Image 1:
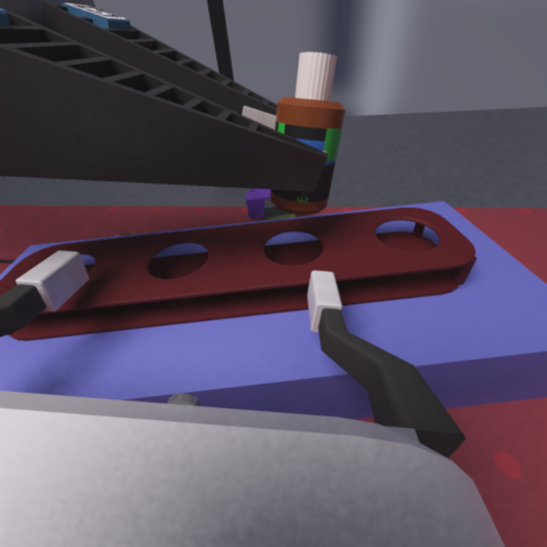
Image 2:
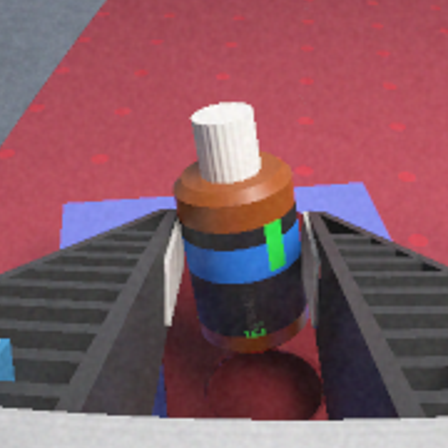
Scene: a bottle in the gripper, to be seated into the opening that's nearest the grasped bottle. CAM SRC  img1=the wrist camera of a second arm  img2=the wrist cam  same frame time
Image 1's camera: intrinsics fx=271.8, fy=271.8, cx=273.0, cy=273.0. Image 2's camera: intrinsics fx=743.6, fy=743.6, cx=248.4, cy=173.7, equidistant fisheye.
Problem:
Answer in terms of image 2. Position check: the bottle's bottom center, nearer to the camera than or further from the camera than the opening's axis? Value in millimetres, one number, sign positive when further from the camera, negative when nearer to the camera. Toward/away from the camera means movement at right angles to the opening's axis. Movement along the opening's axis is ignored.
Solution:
2.2
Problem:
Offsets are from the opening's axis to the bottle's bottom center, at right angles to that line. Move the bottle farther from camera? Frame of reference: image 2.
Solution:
No
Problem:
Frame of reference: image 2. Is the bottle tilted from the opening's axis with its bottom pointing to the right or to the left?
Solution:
right
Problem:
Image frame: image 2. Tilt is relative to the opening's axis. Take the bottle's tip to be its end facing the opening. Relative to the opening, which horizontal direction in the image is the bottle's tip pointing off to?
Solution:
Right
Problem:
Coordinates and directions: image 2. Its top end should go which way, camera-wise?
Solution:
Toward the camera.
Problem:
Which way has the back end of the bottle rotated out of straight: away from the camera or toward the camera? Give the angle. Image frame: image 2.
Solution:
Away from the camera, 8°
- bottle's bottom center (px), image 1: (297, 205)
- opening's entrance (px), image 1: (293, 245)
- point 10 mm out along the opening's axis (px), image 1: (292, 226)
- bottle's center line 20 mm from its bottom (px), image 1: (304, 155)
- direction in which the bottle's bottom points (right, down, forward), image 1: [-0.08, 0.84, 0.54]
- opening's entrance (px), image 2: (265, 386)
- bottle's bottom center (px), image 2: (255, 325)
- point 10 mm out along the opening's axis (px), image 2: (267, 357)
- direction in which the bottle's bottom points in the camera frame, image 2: [0.13, 0.90, 0.41]
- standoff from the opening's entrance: 18.1 mm
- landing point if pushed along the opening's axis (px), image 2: (253, 378)
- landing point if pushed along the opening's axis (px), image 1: (298, 241)
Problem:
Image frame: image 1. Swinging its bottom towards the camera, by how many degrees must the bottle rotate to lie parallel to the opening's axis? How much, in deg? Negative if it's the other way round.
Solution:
-9
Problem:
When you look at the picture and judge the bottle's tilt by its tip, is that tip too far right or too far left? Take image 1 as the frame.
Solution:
The tip is too far left.
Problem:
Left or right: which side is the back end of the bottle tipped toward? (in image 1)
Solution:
Right
